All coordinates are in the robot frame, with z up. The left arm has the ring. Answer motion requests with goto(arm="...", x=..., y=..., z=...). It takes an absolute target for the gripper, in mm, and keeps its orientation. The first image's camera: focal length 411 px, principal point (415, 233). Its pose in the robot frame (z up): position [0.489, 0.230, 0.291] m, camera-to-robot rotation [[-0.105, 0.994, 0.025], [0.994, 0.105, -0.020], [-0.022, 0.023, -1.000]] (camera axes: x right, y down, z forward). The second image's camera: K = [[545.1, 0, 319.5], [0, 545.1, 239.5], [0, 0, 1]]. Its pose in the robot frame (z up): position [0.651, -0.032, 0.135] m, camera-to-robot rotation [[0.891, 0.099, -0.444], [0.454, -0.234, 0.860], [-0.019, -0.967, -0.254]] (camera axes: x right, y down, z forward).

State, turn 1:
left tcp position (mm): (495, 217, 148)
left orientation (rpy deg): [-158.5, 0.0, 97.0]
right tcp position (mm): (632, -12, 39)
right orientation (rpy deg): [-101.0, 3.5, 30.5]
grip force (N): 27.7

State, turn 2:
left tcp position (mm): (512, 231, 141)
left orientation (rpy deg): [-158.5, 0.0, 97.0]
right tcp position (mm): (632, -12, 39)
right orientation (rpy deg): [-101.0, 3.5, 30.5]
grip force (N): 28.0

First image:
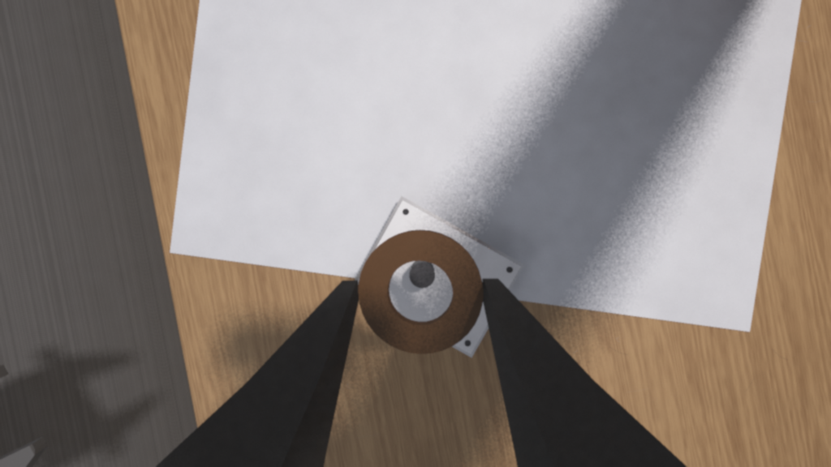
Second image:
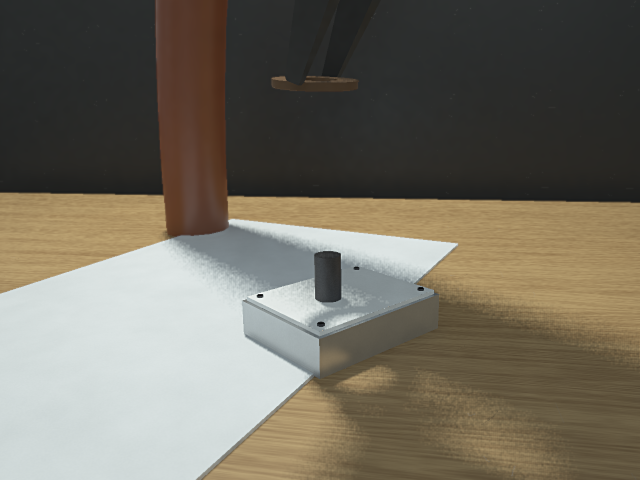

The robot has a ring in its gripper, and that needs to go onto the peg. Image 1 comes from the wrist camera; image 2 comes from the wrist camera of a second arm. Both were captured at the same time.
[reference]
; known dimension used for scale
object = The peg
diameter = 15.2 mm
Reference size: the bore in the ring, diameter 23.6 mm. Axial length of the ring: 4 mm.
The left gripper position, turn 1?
(495, 217, 148)
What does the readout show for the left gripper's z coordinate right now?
141 mm
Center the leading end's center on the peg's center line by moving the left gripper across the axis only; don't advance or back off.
goto(arm="left", x=518, y=232, z=141)
